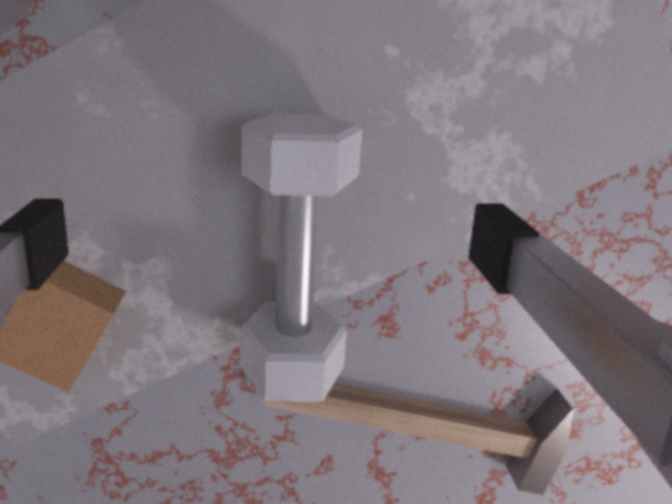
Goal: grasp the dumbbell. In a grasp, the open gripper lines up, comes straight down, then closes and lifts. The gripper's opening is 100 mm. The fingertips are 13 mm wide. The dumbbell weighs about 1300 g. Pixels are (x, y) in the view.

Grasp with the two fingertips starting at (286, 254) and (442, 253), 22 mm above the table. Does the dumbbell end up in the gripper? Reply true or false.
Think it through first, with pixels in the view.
Way in: a finger hits the dumbbell at (286, 278).
Answer: false
